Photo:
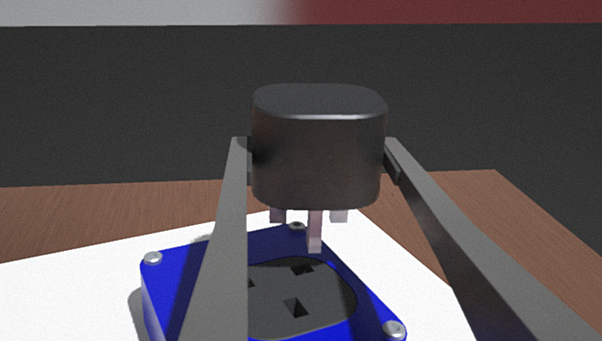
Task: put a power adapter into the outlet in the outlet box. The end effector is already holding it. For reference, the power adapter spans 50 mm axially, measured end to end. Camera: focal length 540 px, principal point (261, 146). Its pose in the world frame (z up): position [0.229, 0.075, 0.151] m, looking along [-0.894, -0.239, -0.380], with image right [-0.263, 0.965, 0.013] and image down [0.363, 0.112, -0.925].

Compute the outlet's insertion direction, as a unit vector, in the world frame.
[0.00, 0.00, -1.00]
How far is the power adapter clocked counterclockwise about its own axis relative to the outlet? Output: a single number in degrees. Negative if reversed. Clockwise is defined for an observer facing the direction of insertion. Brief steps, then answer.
Across its lower end, its midline runs from (269, 235) to (351, 235)
Matched to the outlet, that would run from (273, 243) to (345, 227)
So it's rolled about 22° clockwise
Answer: -22
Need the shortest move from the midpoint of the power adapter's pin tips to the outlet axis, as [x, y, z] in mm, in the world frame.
[20.8, -4.0, 0.0]
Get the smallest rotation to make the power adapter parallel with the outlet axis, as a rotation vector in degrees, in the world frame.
[0, 0, 0]
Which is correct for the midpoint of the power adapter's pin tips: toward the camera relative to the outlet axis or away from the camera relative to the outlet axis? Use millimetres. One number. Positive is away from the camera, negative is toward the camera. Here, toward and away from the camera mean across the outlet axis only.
19.7
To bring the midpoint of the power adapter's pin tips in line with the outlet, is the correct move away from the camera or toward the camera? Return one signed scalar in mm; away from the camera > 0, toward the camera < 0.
-19.7
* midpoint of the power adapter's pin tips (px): (310, 235)
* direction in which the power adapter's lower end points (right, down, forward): [-0.01, 0.93, 0.38]
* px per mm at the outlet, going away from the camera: 2.0
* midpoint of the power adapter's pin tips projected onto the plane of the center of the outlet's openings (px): (309, 259)
